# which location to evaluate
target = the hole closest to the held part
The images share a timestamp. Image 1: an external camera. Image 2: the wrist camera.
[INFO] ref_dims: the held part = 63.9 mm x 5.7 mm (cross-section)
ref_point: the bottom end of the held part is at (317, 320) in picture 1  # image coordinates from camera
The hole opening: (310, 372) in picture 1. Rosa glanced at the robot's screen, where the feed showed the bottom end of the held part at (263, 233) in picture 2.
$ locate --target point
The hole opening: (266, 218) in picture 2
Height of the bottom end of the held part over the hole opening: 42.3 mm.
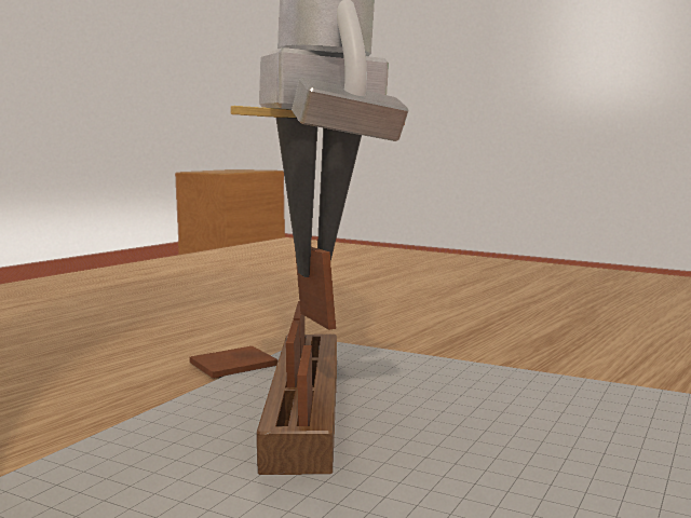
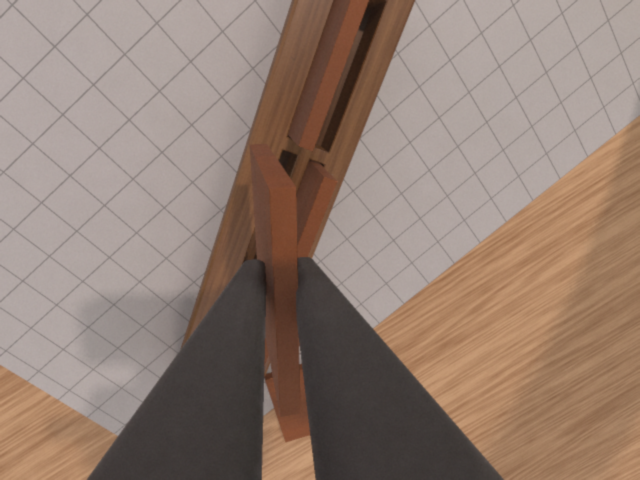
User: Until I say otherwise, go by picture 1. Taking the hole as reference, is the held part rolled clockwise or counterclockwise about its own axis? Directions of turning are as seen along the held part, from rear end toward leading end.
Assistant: Counterclockwise
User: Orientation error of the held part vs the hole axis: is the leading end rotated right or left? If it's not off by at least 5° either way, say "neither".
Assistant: neither
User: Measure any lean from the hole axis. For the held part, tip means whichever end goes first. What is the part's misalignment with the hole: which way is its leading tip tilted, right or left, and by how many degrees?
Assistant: Right, 4 degrees
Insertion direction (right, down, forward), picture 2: [-0.17, -0.35, 0.92]
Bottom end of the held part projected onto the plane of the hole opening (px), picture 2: (259, 202)
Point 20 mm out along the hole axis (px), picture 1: (310, 347)
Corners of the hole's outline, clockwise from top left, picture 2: (282, 149), (297, 155), (252, 281), (238, 277)
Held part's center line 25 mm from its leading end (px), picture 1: (314, 287)
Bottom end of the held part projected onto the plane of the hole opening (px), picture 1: (318, 375)
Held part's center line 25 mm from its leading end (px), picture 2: (271, 262)
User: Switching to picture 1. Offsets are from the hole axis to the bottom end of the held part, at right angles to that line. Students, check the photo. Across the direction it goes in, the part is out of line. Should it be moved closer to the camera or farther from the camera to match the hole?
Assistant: Farther
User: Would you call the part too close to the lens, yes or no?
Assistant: Yes
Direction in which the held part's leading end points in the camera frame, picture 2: [-0.23, -0.38, 0.89]
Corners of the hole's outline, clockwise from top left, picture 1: (308, 359), (317, 359), (313, 387), (303, 387)
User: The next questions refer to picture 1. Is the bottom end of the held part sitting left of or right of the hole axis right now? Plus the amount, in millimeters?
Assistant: 5.5 mm right
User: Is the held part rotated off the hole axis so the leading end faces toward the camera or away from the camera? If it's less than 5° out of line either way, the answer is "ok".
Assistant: ok
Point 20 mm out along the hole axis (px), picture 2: (269, 233)
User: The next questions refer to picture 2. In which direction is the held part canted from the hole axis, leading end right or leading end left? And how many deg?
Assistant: 3° left
